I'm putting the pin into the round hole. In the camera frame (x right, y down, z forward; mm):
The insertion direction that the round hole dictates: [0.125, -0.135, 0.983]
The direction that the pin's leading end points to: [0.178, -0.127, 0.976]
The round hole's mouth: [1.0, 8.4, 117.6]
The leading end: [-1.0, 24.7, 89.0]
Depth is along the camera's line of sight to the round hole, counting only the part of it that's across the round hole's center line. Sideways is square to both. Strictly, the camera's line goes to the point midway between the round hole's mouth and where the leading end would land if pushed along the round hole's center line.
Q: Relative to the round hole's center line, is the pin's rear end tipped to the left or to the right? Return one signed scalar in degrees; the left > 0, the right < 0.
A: +3
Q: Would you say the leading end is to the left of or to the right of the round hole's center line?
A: right
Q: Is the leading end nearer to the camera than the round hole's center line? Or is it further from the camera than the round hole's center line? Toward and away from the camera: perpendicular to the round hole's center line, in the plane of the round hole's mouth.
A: further
